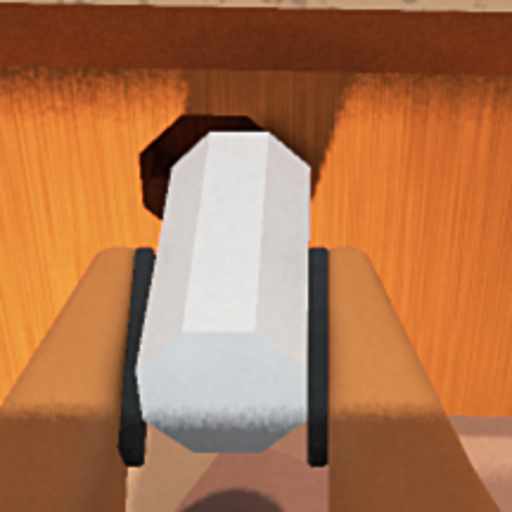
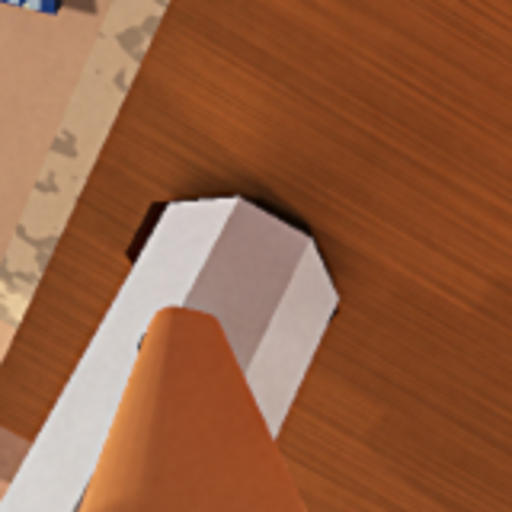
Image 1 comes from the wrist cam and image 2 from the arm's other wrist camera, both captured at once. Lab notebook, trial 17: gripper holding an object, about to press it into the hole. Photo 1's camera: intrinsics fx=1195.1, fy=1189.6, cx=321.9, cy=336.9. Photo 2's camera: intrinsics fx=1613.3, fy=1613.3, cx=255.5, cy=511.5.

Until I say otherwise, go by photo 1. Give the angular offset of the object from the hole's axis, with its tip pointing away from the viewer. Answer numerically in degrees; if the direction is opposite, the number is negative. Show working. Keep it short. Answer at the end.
If it were straight, the object would be seen about 34° from end-on
It's seen about 34° from end-on
Its rear end leans 34 - 34 = 0°
Answer: 0
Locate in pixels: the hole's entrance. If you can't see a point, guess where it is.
[217, 182]
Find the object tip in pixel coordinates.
[242, 191]
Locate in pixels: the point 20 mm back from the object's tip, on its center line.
[232, 300]
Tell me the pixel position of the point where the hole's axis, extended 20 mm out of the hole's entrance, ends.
[203, 290]
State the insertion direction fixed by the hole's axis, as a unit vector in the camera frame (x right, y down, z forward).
[0.00, -0.65, 0.76]
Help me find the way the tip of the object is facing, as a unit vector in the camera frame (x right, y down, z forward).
[0.00, -0.65, 0.76]
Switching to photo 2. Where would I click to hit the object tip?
[241, 274]
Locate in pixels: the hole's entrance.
[230, 281]
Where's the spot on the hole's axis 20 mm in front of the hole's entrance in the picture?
[138, 461]
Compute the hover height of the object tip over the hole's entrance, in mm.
1.3
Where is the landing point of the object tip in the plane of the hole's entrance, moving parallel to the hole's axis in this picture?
[246, 263]
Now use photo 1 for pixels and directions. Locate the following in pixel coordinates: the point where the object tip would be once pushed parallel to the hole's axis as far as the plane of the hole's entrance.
[243, 184]
